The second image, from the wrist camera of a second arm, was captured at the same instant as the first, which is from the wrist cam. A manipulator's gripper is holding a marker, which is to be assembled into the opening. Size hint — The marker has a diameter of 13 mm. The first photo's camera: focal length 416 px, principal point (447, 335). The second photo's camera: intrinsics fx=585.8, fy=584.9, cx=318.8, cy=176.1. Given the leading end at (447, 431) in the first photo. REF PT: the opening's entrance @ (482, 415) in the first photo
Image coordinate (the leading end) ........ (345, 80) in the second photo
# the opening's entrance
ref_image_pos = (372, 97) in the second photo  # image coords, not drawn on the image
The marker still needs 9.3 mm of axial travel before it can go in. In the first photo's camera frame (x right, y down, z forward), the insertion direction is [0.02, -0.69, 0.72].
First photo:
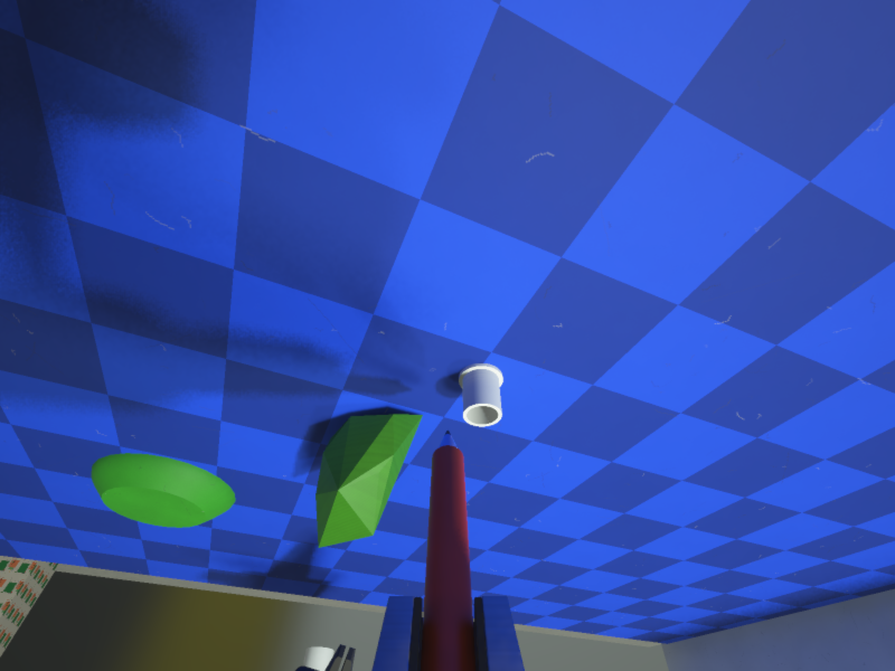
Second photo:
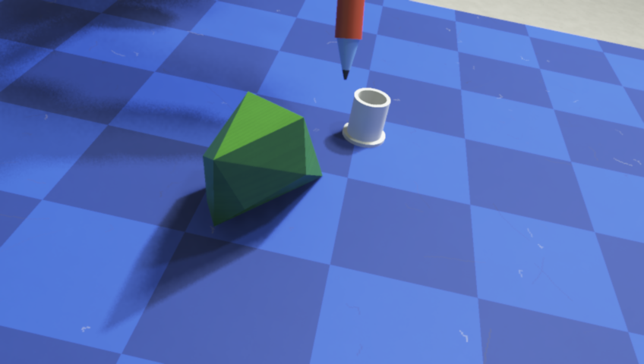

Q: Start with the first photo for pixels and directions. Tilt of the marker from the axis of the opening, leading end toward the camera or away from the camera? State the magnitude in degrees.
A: 23° away

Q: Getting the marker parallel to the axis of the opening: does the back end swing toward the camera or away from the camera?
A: Away

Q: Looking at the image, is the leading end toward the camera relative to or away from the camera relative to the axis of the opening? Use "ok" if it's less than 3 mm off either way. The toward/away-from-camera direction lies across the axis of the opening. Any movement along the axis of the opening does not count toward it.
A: ok

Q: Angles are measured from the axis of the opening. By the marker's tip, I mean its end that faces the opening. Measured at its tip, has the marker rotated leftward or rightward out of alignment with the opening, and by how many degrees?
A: Leftward, 2°

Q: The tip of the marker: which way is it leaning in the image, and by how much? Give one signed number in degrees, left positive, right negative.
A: 2°

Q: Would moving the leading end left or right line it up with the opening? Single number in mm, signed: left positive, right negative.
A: -16

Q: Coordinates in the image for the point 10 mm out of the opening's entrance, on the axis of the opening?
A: (483, 433)

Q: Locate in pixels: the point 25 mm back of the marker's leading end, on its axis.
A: (447, 467)

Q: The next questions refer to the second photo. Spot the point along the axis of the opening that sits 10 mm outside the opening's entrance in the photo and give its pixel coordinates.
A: (376, 79)

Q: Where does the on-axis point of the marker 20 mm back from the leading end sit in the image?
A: (348, 37)

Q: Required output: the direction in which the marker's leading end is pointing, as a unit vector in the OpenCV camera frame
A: [-0.06, 0.97, 0.25]

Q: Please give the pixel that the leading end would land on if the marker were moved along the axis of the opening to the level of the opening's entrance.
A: (341, 96)

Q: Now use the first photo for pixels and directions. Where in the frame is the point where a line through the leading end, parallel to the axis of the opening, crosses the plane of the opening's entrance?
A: (448, 414)
